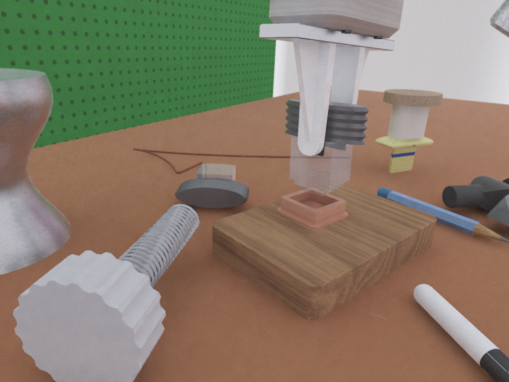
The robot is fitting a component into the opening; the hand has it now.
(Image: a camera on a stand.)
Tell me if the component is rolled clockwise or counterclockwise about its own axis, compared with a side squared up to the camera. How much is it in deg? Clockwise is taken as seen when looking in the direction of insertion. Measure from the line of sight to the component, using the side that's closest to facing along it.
Clockwise, 32°
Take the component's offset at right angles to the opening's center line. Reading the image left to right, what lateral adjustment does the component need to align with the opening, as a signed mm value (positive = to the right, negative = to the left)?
-2 mm
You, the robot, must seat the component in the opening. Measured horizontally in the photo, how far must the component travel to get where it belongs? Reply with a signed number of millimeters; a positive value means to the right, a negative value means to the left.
-2 mm
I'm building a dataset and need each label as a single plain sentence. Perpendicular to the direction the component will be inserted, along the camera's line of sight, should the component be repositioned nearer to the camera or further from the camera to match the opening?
It should be repositioned further from the camera.
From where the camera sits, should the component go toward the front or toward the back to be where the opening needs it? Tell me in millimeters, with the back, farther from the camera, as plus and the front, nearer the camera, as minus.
+4 mm
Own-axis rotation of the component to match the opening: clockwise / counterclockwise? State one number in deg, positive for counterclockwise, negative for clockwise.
-6
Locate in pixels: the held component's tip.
[318, 191]
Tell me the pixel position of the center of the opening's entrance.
[313, 199]
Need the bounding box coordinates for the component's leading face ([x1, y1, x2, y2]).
[303, 186, 333, 196]
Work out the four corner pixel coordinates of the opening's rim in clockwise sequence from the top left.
[288, 197], [311, 189], [339, 200], [315, 209]
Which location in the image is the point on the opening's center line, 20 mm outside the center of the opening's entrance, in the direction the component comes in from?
[316, 168]
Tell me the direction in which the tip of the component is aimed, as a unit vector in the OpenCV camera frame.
[-0.01, 0.95, 0.33]
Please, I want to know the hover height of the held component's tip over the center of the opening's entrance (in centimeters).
0.7 cm
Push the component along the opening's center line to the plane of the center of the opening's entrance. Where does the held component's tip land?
[317, 202]
